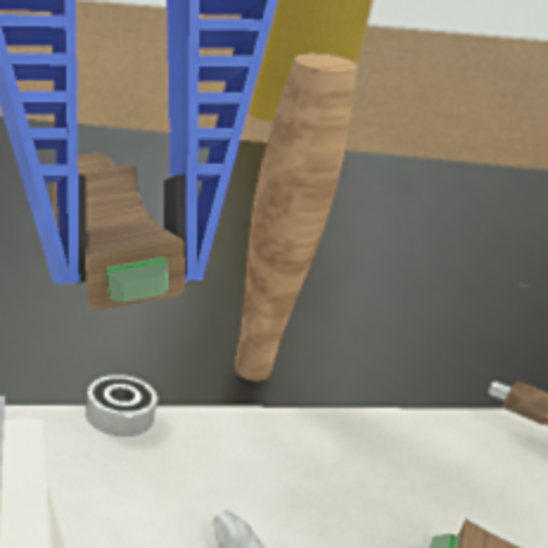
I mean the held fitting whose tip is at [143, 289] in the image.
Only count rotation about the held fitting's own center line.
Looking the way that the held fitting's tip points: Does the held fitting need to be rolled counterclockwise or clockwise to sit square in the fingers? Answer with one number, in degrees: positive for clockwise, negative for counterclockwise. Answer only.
-10

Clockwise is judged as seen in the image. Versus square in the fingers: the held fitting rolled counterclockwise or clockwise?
counterclockwise
